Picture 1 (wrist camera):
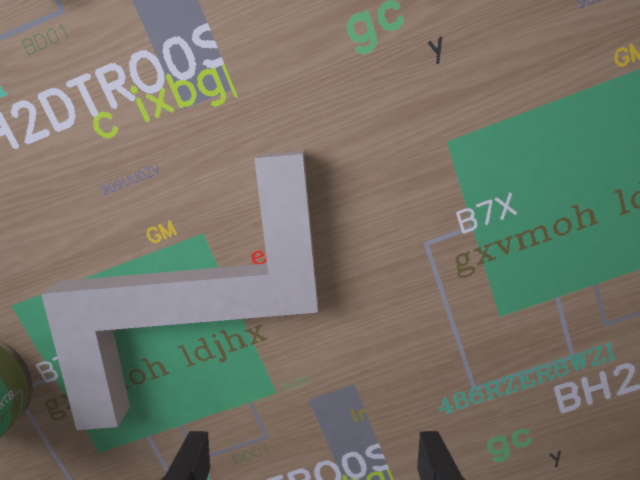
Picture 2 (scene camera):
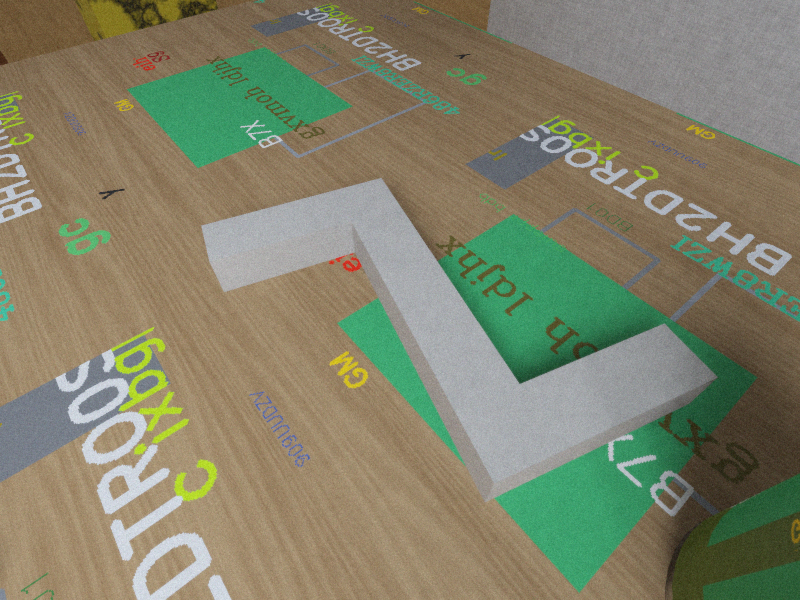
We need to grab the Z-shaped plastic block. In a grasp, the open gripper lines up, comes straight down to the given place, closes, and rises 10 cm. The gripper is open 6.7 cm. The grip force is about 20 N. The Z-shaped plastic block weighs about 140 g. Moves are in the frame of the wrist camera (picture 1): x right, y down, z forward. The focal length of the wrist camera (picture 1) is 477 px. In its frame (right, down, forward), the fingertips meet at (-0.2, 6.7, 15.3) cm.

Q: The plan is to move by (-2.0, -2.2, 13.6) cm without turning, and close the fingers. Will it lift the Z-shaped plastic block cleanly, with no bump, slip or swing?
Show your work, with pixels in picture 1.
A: Open fingertips: (228, 313) and (339, 314)
Their height above the table: 1.1 cm
Way in: a finger hits the Z-shaped plastic block at (224, 309).
Answer: No.

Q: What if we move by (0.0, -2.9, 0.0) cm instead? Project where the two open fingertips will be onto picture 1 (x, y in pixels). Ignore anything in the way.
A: (209, 359) and (418, 359)

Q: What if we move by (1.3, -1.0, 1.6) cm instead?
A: (256, 401) and (444, 402)

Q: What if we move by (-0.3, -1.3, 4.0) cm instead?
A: (224, 374) and (390, 375)

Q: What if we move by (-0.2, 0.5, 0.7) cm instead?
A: (209, 456) and (408, 456)

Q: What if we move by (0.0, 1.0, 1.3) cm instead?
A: (217, 462) and (410, 462)
